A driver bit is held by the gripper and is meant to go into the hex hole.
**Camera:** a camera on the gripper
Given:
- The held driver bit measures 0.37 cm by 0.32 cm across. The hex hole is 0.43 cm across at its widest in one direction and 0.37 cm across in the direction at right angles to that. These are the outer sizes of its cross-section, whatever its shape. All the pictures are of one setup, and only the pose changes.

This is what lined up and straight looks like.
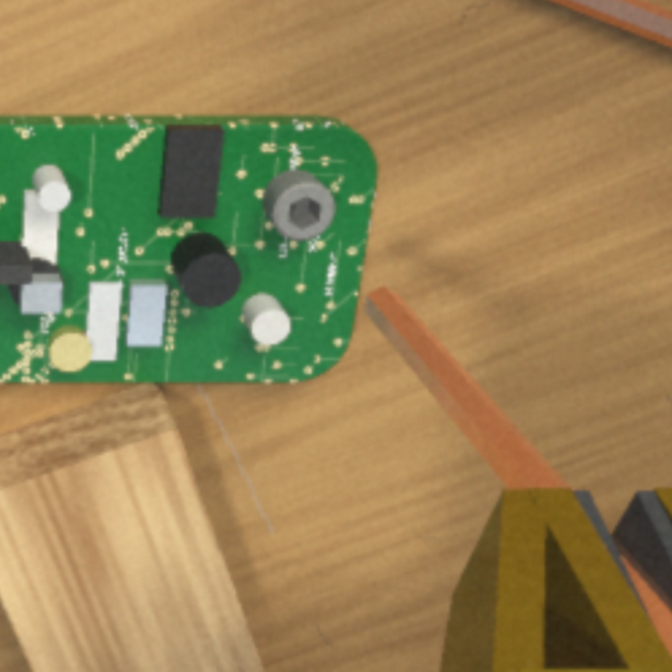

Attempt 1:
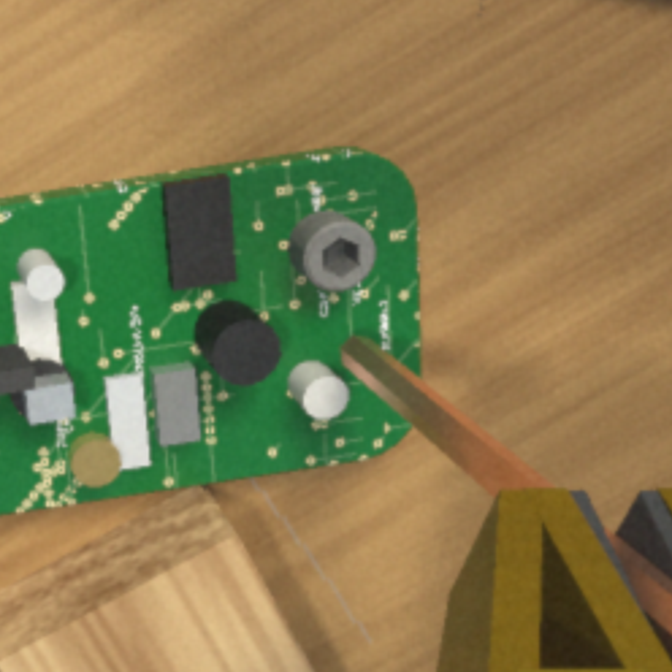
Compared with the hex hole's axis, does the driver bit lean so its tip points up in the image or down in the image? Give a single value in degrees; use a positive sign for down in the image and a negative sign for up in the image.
0
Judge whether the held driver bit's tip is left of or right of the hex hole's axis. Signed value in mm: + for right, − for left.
2
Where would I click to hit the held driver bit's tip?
(355, 350)

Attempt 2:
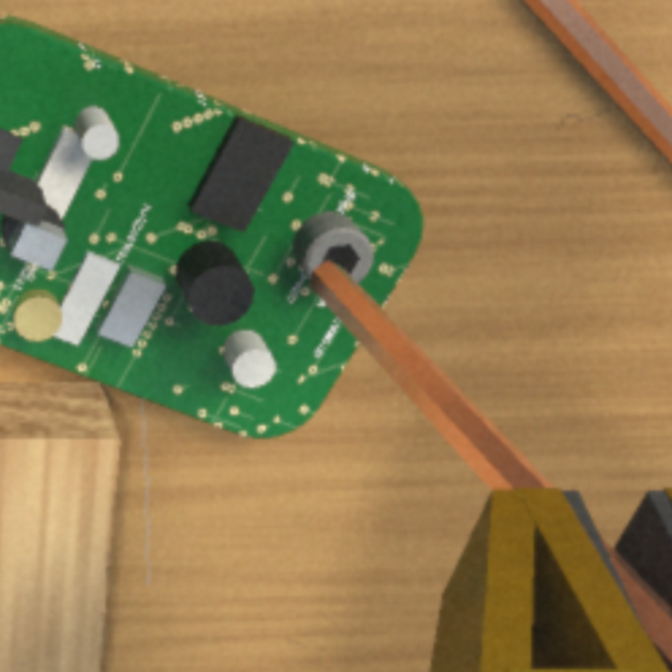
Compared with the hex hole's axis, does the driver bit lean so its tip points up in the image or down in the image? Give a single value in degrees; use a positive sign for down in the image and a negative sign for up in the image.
-3
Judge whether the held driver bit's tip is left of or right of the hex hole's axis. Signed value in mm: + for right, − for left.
-5
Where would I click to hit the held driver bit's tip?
(325, 276)

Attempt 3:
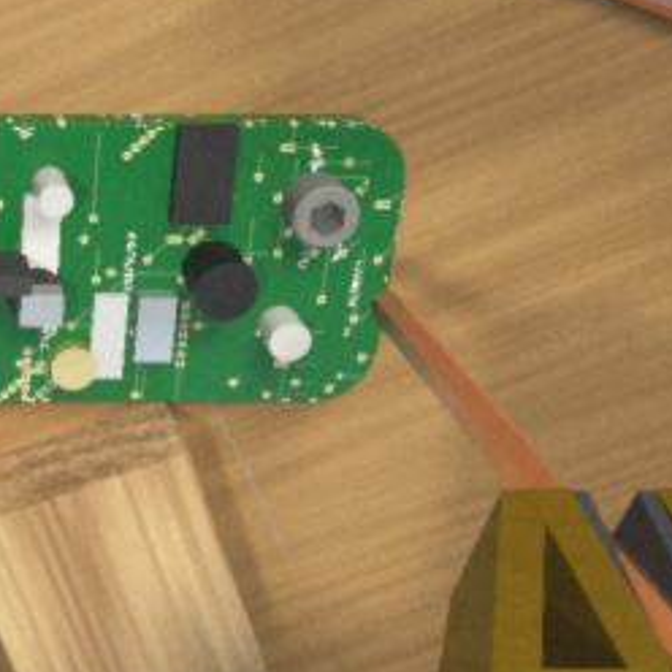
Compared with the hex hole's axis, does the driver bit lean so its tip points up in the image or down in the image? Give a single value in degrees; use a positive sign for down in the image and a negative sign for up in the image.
0
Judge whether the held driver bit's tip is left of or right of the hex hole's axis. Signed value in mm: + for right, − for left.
2
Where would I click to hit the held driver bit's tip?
(385, 305)

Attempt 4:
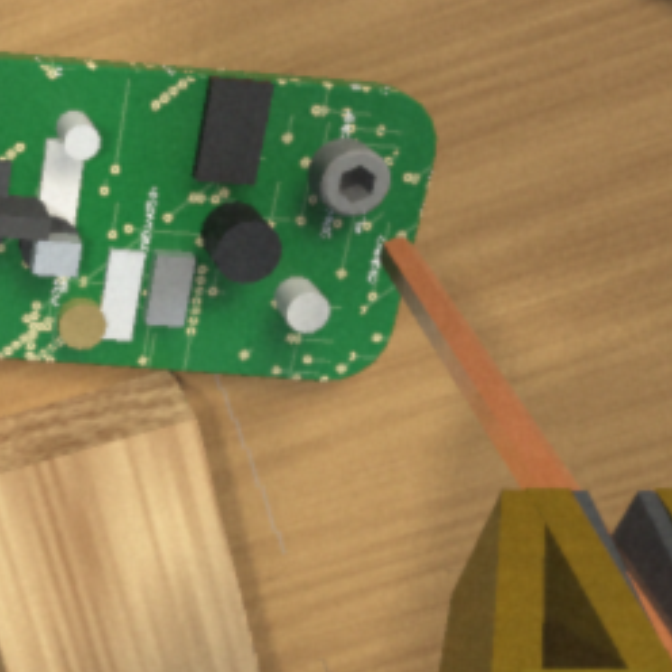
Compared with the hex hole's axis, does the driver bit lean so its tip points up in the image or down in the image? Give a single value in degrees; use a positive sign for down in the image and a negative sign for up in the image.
-10
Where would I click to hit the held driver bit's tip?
(395, 251)
